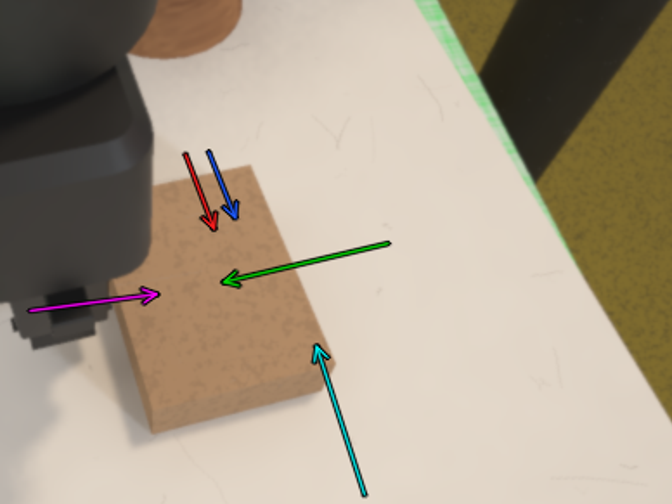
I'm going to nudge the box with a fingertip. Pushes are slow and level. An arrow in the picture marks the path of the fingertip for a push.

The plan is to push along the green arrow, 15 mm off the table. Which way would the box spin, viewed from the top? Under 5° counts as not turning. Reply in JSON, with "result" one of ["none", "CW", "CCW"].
{"result": "none"}
